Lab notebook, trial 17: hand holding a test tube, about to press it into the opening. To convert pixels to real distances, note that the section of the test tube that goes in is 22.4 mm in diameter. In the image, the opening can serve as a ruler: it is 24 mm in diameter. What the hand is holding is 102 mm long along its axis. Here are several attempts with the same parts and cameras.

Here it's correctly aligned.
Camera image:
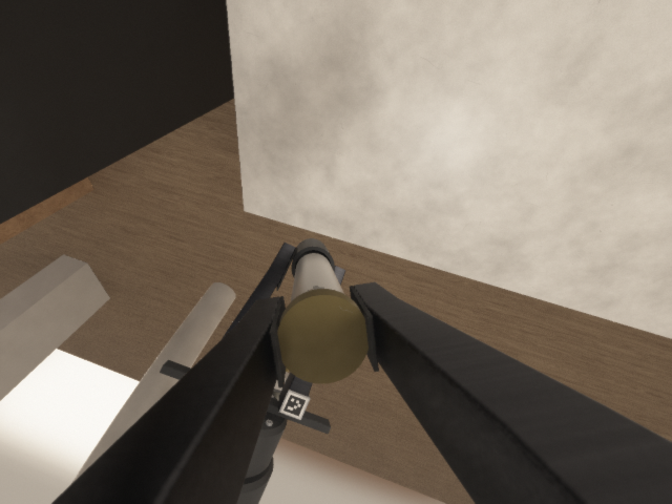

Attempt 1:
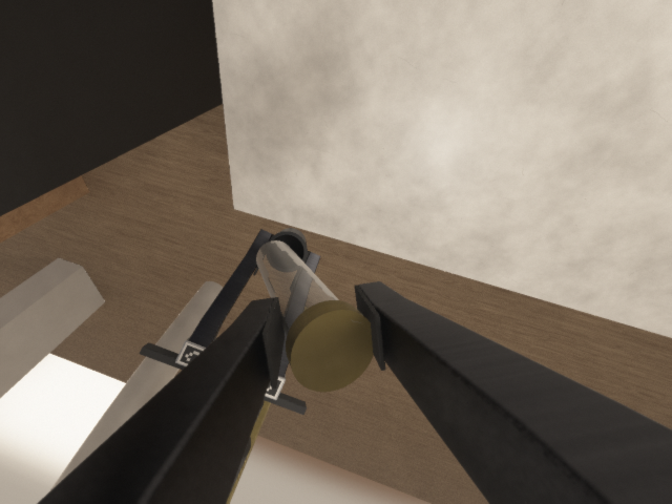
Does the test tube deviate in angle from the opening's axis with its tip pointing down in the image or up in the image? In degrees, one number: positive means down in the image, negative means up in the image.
-8
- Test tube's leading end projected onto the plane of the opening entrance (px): (278,253)

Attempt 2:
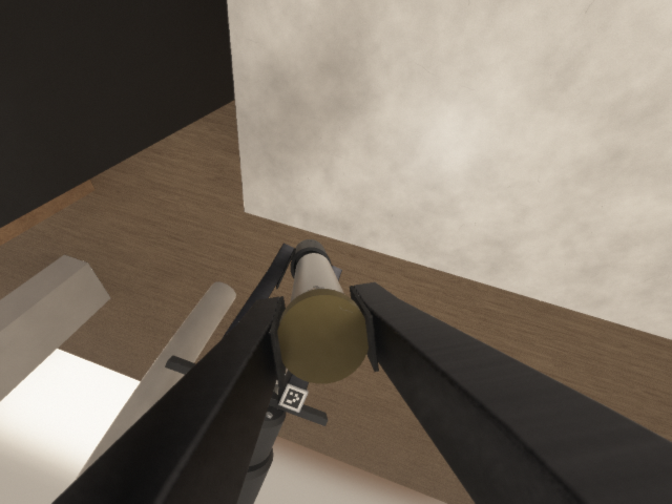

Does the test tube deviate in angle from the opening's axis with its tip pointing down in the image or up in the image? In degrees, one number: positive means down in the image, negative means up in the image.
0
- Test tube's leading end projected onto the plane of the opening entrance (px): (312,265)

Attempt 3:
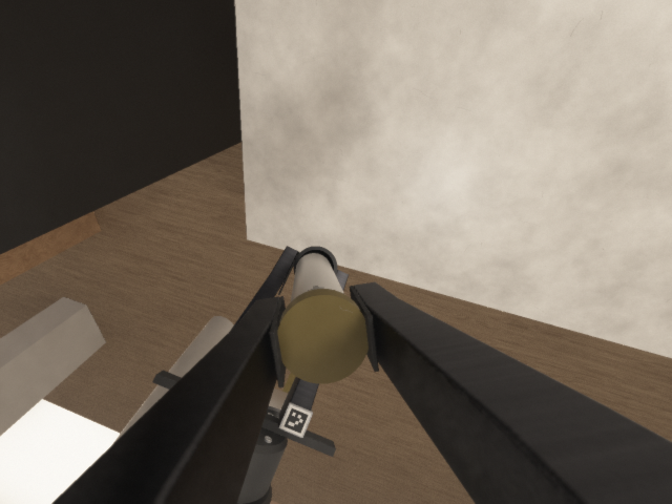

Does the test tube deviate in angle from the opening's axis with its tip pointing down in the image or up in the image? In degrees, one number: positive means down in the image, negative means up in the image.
-8
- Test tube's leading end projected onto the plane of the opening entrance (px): (313,270)

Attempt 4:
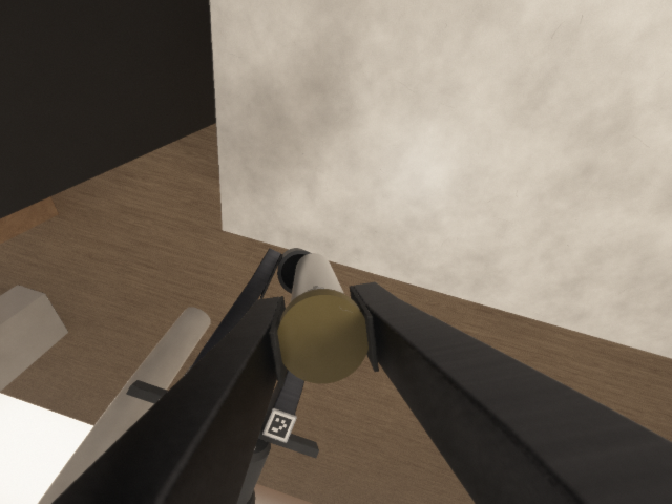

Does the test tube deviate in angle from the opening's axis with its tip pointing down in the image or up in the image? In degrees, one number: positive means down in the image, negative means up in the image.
-6
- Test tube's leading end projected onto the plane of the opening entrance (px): (313,270)

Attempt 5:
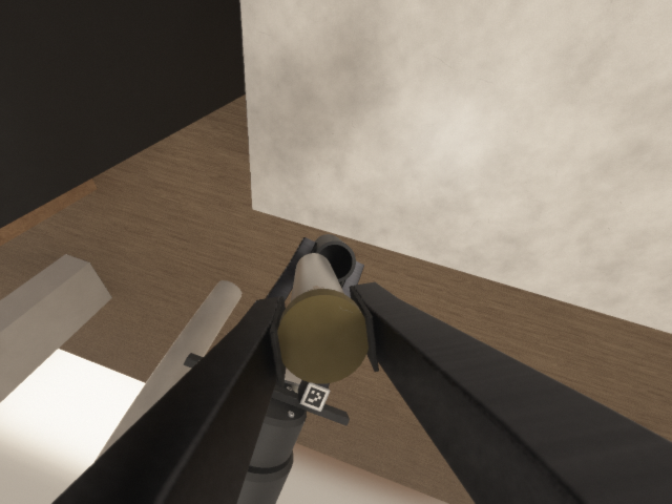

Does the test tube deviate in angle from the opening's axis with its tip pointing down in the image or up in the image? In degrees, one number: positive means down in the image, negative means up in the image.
0
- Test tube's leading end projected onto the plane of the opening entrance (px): (313,267)

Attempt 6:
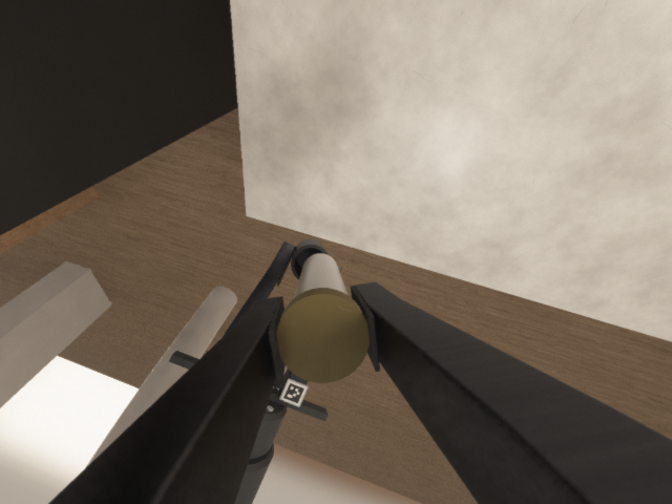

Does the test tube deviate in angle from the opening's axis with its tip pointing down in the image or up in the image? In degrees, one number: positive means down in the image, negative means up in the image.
-1
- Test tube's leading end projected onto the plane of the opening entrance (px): (318,264)

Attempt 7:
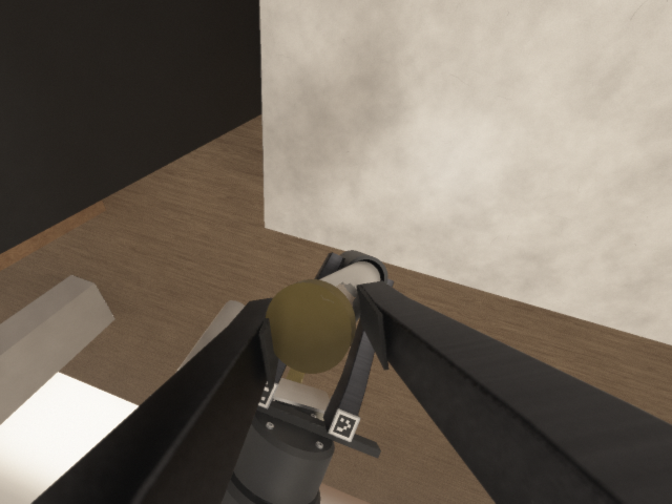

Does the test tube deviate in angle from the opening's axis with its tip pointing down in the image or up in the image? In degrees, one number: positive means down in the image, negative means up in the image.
+1
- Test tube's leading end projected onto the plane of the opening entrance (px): (361,278)
